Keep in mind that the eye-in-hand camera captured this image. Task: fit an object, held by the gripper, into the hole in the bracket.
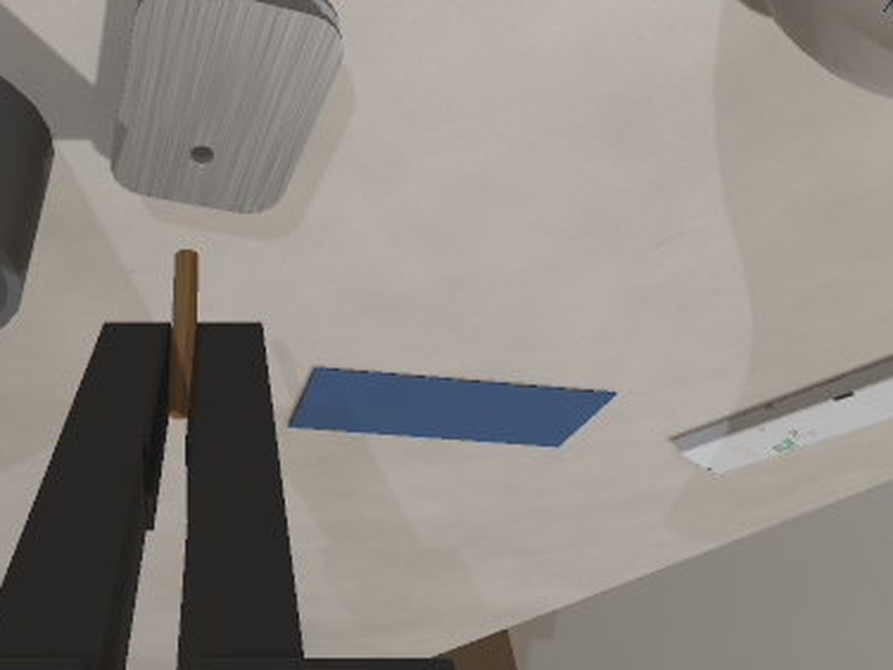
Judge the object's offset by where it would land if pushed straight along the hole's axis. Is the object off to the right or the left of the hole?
It's off to the left.

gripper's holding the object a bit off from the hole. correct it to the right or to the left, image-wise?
to the right

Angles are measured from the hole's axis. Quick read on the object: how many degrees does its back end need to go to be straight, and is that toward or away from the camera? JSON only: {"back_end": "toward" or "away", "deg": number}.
{"back_end": "toward", "deg": 9}
